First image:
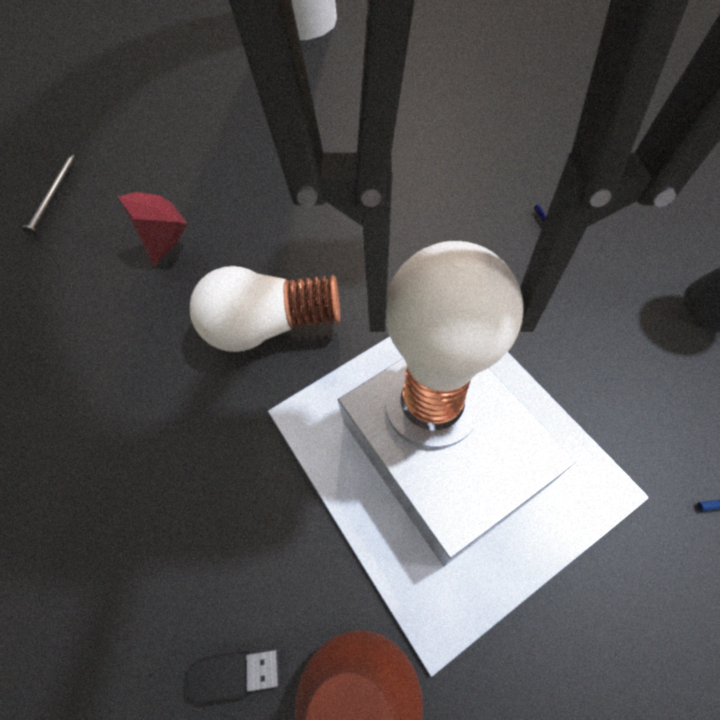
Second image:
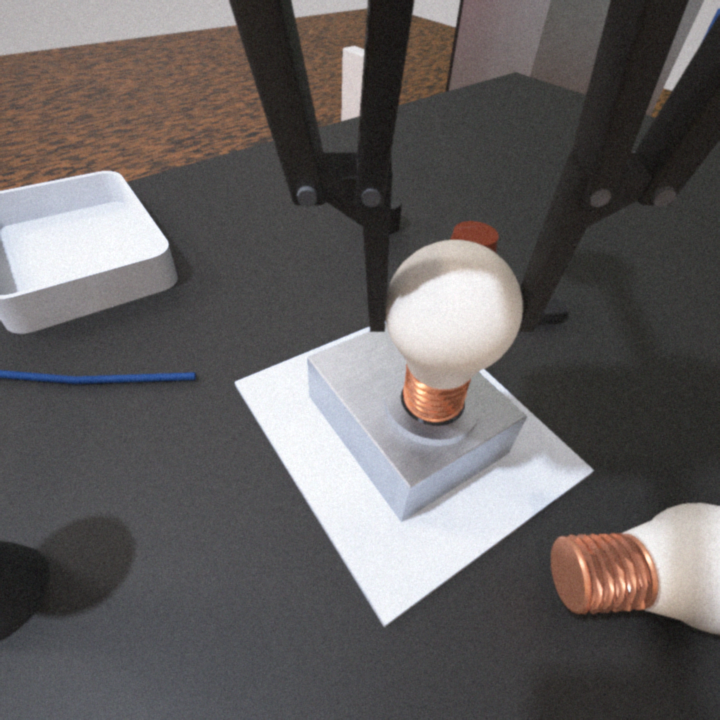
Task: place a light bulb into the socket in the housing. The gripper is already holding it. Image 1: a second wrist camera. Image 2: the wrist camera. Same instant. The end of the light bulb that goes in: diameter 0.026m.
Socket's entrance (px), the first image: (432, 399)
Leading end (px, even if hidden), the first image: (433, 398)
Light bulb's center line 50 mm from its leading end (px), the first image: (450, 319)
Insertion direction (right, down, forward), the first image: [0.06, 0.48, 0.87]
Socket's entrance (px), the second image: (432, 399)
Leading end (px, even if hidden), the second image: (433, 396)
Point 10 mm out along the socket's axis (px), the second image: (436, 384)
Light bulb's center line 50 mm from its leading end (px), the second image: (450, 317)
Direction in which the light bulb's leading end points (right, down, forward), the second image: [0.00, 0.59, 0.81]
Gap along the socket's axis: 2 mm
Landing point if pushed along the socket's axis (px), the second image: (432, 399)
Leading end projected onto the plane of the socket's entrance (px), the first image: (433, 399)

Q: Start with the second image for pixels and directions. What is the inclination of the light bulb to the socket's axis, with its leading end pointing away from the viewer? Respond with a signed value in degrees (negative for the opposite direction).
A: 8

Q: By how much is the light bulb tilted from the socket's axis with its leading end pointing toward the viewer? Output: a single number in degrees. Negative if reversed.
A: -8

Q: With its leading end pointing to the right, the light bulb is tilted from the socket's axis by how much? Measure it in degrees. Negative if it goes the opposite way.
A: 1

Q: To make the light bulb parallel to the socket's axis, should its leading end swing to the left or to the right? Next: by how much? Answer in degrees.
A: Left, 1 degree
